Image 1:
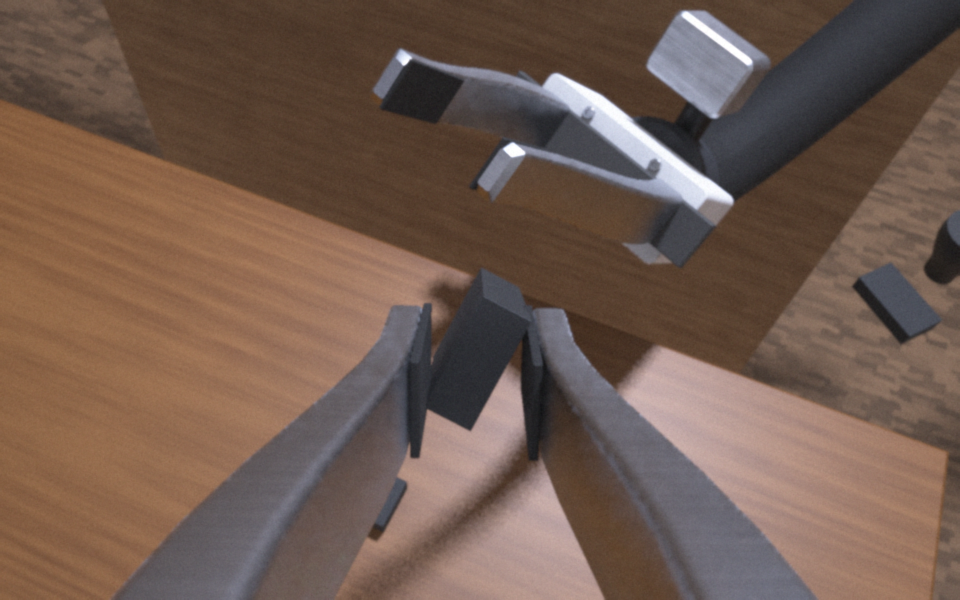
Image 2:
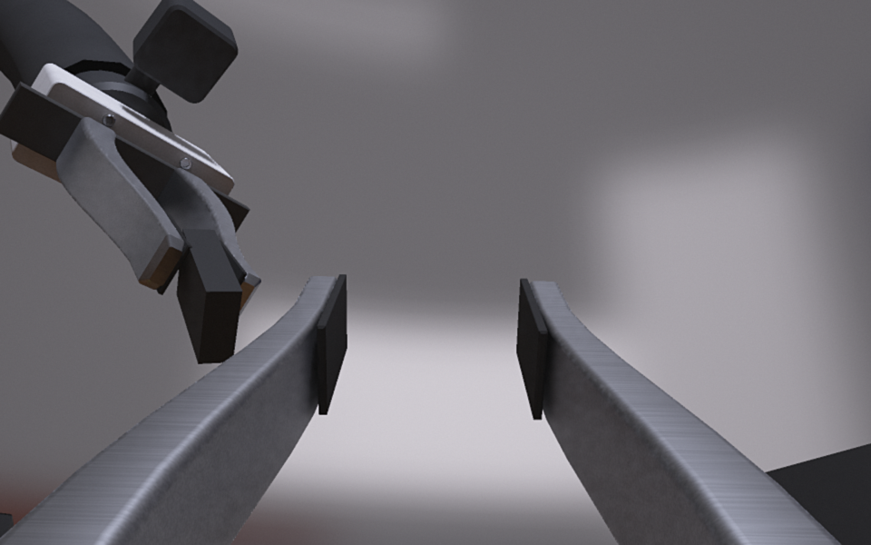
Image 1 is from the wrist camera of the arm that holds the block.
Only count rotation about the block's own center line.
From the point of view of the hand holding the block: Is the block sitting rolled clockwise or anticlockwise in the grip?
Clockwise
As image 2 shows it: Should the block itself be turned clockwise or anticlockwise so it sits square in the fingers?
Clockwise
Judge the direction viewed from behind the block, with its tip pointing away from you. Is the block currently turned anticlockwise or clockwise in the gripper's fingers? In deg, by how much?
Clockwise, 27°
